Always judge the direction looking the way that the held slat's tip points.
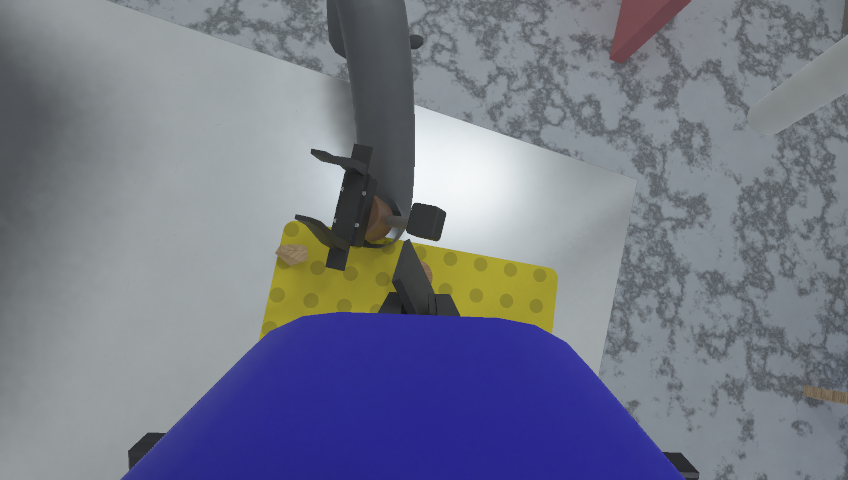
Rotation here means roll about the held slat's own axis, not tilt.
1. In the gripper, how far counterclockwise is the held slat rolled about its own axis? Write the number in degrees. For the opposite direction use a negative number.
26.8
